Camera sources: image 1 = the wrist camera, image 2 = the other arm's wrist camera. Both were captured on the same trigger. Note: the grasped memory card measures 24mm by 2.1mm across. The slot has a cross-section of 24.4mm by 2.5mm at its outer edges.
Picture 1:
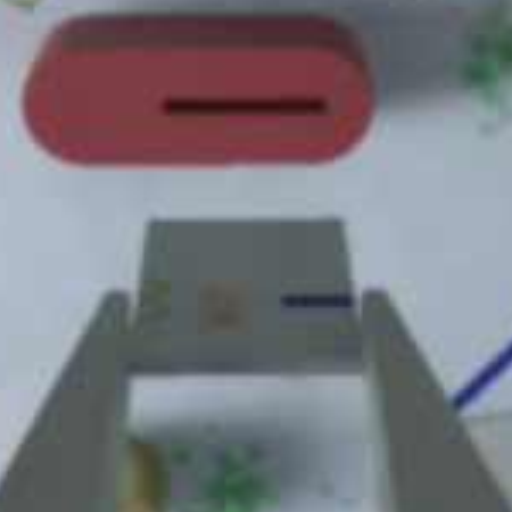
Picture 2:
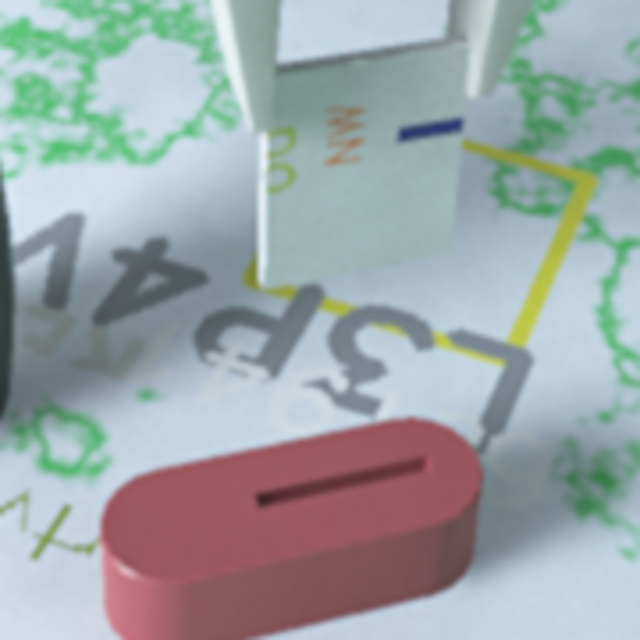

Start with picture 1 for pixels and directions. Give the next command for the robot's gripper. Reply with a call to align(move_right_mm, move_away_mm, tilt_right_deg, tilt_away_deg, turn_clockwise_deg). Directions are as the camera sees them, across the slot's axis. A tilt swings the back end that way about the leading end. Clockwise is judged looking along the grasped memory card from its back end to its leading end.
align(0.0, 0.1, 0, 0, 0)
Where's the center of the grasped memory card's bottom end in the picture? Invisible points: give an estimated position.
x=245, y=224
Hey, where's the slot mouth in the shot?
x=244, y=106
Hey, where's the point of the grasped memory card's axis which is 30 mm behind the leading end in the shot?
x=246, y=357
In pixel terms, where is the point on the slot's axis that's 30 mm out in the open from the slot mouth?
x=245, y=195
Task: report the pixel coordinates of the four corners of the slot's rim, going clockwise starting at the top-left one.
x=161, y=98, x=328, y=97, x=327, y=113, x=162, y=114
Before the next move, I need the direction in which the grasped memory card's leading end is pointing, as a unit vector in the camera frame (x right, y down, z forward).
[-0.01, -0.47, 0.88]
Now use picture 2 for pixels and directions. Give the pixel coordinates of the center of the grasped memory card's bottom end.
x=356, y=266
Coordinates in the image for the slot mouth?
x=344, y=481
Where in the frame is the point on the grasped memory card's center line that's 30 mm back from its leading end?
x=367, y=68
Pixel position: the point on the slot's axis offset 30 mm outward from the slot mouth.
x=353, y=317
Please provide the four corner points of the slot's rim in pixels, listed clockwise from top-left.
x=253, y=493, x=426, y=455, x=433, y=469, x=258, y=508
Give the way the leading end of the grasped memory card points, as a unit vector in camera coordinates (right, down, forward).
[-0.03, 0.84, 0.54]
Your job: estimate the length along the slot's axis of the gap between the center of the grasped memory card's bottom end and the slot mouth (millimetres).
38.4 mm
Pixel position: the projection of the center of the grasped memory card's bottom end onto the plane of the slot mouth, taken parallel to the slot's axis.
x=343, y=480
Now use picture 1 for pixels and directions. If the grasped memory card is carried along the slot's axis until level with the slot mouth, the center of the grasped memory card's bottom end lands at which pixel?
x=244, y=105
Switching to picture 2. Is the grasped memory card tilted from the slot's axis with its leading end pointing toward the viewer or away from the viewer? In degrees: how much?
0°
